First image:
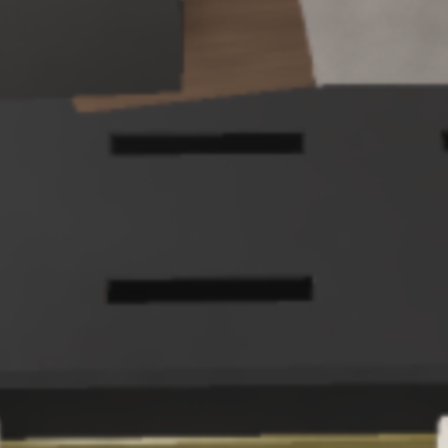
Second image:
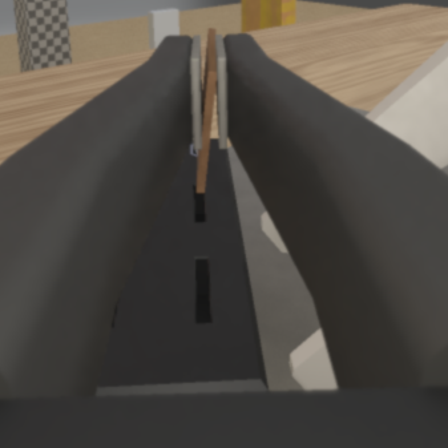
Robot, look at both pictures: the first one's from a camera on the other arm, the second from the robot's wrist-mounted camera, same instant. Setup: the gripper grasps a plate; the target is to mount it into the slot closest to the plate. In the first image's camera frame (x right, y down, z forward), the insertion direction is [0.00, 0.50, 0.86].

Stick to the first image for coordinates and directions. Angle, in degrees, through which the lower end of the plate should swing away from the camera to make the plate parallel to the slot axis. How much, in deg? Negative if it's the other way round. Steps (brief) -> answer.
Lower end at [195, 92]
10 mm back along its center line: [177, 41]
If it were straight, that would be at [194, 32]
The difference has a component of 7.0 px closer to the camera
At about 6.51 px/mm, that's 7.0 / 6.51 = 1.1 mm
Its rear end leans asin(1.1 / 10) = 6° that way, so its lower end points farther from the camera
Final answer: -6
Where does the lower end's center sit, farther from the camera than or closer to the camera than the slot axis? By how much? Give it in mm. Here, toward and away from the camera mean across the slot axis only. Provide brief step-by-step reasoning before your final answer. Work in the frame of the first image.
The first image: lower end at [195, 92], slot at [211, 288]
The second image: lower end at [201, 161], slot at [202, 286]
Let g be the gap along the axis, d the offset away from the first image's camera, and s the offset to the right in the first image
s ≈ -1.9 mm
In the first image it looks 23.4 mm out along the axis: 0.55 g + 0.83 d + 0.01 s = 23.4
In the second image it looks 33.9 mm out along the axis: 0.8 g + 0.6 s = 33.9
Solving: g = 43.8 mm, d = -0.8 mm
Final answer: closer, 0.8 mm
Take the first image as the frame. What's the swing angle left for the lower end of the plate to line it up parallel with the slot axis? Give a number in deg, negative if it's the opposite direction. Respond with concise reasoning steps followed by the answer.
Lower end at [195, 92]
10 mm back along its center line: [177, 41]
If it were straight, that would be at [194, 32]
The difference has a component of 17.1 px left
At about 8.77 px/mm, that's 17.1 / 8.77 = 1.9 mm
Its rear end leans asin(1.9 / 10) = 11° that way, so its lower end points right
Final answer: +11
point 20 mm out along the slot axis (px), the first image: [211, 207]
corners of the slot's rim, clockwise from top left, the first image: [108, 278], [313, 275], [314, 298], [107, 301]
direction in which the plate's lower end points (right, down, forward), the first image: [0.19, 0.40, 0.90]
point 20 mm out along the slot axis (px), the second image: [200, 230]
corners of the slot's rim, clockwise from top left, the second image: [195, 257], [207, 257], [210, 321], [196, 322]
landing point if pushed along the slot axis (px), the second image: [204, 290]
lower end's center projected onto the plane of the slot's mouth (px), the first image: [198, 292]
